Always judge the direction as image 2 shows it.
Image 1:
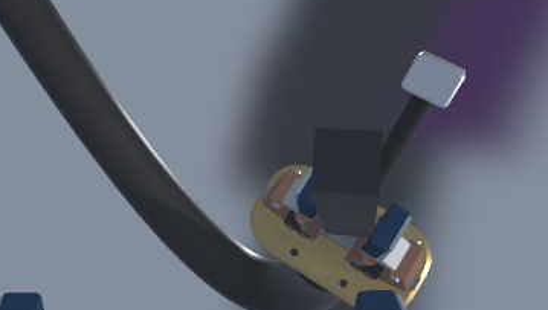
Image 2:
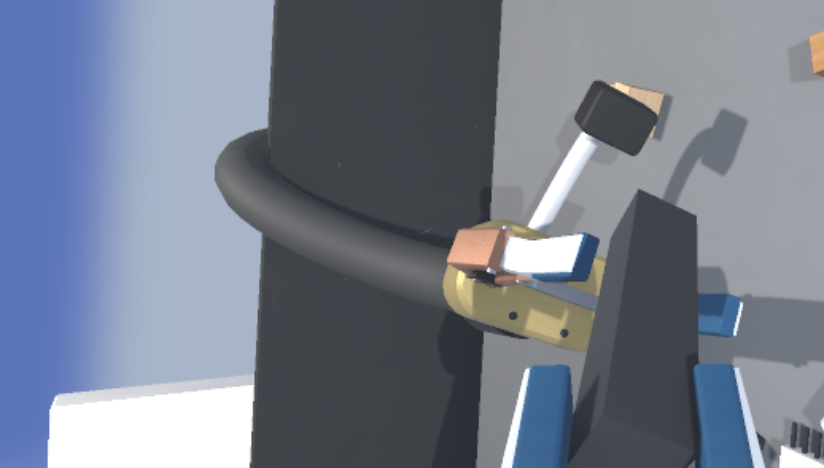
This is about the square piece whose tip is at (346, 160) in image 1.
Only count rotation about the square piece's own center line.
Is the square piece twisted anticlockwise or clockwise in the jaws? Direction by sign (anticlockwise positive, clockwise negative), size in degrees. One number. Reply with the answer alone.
-26
